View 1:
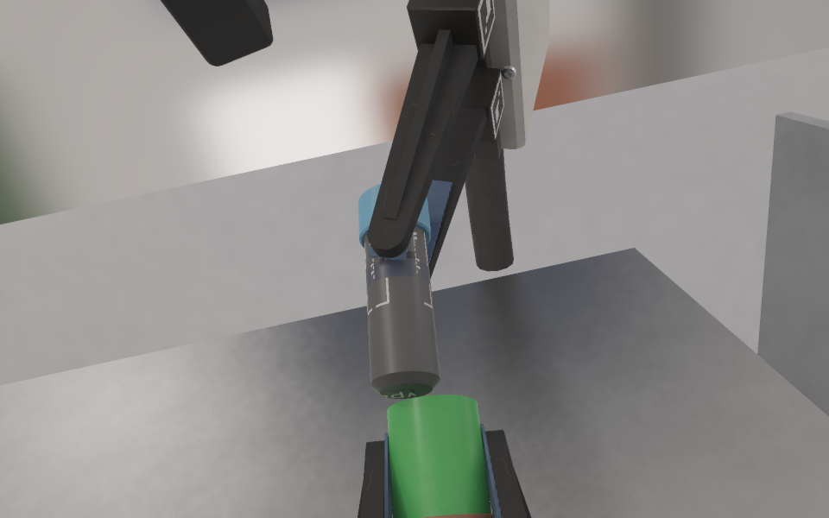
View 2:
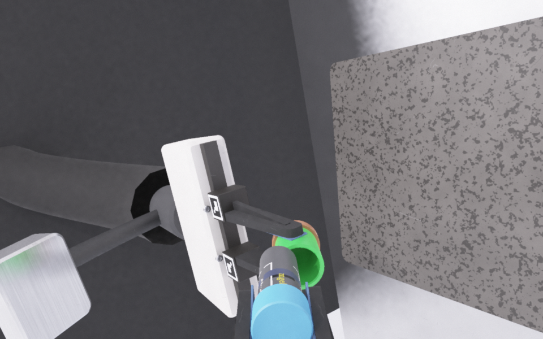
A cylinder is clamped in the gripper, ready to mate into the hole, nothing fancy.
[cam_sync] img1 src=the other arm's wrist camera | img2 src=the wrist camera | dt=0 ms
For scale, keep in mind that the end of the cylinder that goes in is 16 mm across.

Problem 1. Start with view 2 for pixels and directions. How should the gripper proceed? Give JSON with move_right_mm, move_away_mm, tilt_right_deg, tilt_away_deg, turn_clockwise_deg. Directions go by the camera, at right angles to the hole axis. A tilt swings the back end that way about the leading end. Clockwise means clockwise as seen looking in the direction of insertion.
{"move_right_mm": 9.2, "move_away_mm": 4.7, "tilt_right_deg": 0, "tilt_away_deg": 0, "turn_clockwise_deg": 0}
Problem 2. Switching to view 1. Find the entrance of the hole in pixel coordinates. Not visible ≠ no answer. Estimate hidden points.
x=432, y=408
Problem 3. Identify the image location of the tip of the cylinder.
x=406, y=391
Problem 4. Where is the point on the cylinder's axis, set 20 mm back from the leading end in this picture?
x=400, y=310
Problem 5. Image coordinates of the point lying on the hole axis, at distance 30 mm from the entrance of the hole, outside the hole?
x=421, y=294
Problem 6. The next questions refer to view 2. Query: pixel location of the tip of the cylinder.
x=278, y=261
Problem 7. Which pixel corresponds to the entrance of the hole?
x=300, y=267
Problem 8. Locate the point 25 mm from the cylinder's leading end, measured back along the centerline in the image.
x=279, y=288
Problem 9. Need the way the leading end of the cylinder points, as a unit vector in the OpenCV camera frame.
[0.00, -0.16, 0.99]
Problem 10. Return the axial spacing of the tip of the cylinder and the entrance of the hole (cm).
0.2
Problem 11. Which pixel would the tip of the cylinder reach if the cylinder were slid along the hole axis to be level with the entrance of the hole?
x=278, y=259
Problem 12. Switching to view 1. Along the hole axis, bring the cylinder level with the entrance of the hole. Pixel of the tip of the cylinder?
x=406, y=399
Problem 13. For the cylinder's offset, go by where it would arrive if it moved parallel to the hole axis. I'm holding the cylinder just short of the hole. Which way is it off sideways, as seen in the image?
Left.
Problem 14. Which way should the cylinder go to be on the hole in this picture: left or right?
right
